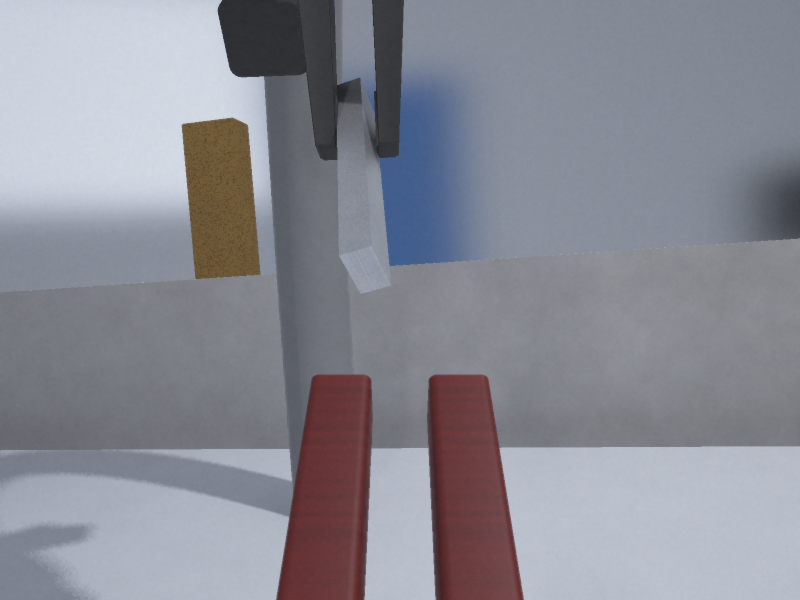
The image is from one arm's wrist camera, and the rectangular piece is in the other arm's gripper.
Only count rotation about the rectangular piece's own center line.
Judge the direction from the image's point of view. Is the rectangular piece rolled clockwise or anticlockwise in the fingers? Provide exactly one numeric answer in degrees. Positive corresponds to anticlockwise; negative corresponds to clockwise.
17
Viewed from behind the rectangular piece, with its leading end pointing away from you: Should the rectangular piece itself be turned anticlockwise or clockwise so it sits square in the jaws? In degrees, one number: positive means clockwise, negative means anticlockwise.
-17
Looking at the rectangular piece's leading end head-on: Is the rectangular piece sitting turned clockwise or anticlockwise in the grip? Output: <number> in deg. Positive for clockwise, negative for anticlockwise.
-17
